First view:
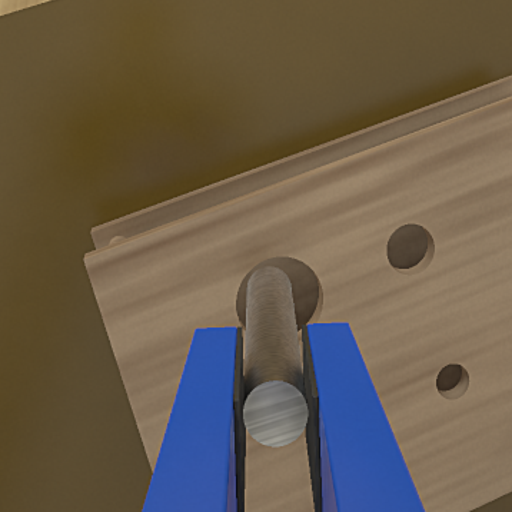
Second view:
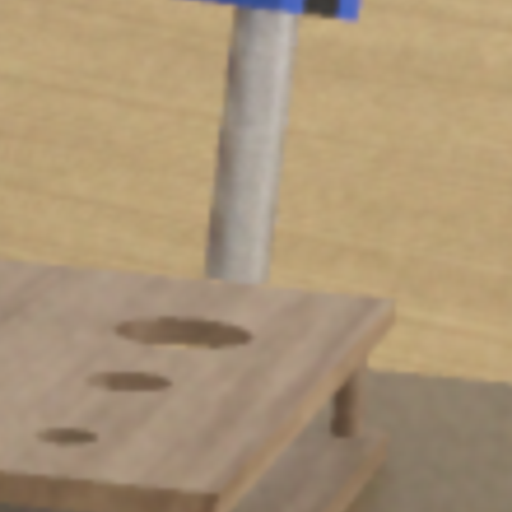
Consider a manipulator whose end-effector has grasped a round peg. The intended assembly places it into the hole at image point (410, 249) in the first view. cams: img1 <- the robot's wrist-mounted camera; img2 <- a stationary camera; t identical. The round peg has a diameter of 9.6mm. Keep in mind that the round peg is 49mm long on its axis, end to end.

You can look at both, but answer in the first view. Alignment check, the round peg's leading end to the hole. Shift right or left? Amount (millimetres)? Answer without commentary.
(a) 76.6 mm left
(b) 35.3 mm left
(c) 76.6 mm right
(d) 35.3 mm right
d

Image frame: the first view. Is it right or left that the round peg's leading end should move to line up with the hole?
Right

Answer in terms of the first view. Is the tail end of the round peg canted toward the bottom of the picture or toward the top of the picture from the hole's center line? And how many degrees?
0°

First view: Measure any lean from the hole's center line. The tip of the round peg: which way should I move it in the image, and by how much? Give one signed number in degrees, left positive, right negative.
9°

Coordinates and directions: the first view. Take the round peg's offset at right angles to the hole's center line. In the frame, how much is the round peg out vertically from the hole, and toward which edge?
4.2 mm, toward the bottom edge

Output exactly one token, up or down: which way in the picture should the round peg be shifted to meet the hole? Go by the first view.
up

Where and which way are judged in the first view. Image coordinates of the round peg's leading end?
(269, 288)

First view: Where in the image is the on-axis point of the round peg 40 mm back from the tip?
(273, 382)

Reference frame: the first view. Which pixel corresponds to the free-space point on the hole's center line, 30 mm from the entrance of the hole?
(467, 296)

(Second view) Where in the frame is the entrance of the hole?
(128, 381)

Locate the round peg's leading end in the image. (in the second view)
(235, 280)

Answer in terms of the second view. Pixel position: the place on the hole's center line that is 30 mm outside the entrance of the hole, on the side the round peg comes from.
(136, 165)

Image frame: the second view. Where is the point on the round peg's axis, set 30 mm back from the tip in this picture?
(259, 72)

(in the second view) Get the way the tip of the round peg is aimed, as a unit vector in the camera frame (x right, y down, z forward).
[-0.13, 0.98, 0.16]

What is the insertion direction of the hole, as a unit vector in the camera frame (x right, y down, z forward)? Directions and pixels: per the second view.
[-0.07, 0.95, 0.30]

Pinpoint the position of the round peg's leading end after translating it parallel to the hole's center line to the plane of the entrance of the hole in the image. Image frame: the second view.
(232, 335)

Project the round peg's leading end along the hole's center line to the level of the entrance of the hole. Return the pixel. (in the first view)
(263, 275)

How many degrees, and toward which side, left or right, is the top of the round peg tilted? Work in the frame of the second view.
4 degrees, right

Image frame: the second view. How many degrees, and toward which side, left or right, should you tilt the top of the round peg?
4 degrees, left

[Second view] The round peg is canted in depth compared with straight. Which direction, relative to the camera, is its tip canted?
Toward the camera
